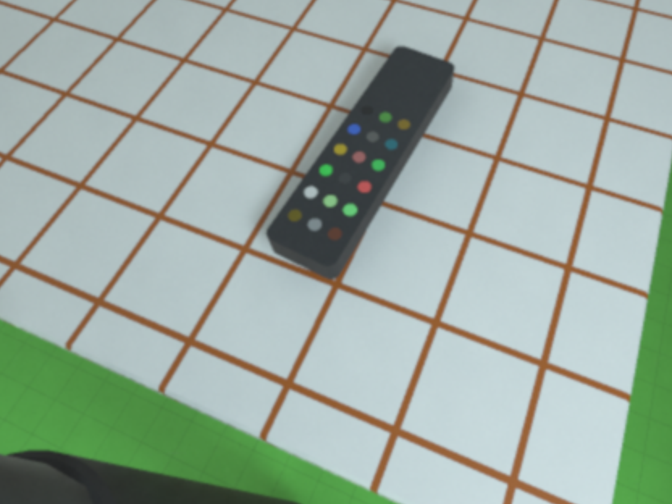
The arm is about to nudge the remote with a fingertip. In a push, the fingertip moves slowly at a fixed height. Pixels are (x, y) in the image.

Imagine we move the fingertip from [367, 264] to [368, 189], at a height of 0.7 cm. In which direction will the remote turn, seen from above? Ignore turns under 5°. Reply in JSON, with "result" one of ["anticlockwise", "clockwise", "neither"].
{"result": "clockwise"}
